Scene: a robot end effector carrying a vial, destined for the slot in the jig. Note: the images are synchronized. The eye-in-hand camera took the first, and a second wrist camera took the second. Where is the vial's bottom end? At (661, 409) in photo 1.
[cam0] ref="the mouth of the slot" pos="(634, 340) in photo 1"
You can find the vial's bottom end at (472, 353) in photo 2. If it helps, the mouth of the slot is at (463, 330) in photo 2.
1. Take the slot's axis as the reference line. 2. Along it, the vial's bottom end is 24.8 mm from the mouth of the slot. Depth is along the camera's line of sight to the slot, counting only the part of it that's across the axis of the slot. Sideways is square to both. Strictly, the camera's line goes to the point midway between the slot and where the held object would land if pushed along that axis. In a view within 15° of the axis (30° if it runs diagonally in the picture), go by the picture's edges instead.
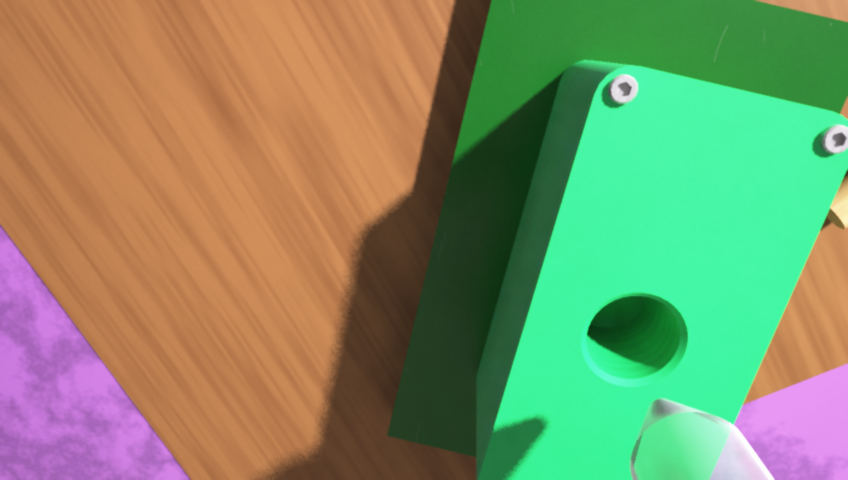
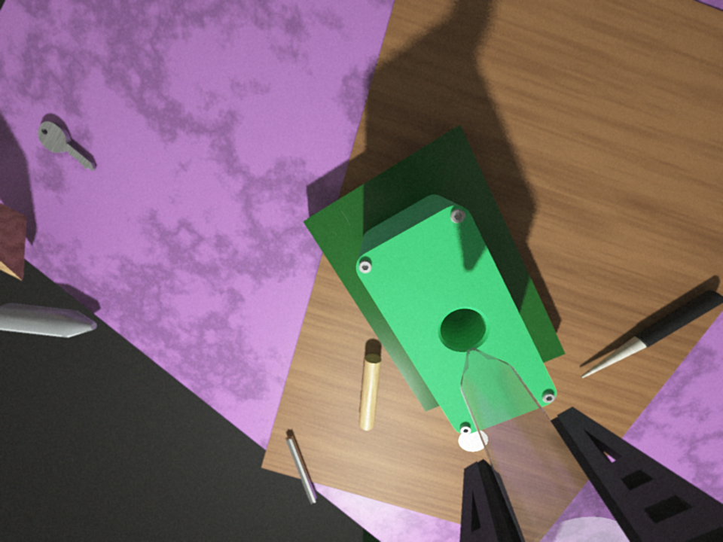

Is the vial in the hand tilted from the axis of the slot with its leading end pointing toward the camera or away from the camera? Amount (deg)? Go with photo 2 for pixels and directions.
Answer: toward, 2°
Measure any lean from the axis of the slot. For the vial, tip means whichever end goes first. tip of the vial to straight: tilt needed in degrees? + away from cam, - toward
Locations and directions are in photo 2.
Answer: +2°
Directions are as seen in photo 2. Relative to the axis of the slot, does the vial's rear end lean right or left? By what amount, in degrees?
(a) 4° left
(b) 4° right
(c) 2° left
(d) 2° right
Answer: d
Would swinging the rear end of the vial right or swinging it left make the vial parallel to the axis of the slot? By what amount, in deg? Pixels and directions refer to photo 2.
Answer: left, 2°
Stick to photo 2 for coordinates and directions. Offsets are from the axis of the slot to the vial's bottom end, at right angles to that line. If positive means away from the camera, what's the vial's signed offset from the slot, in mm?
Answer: -3.7 mm
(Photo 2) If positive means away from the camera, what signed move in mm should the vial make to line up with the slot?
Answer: +3.7 mm
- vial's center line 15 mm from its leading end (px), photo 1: (682, 450)
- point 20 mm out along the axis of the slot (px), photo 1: (656, 381)
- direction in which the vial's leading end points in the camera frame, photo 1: [0.10, -0.26, 0.96]
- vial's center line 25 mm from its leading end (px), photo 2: (495, 394)
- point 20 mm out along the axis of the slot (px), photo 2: (475, 352)
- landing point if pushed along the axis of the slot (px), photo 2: (458, 325)
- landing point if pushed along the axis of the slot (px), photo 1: (633, 354)
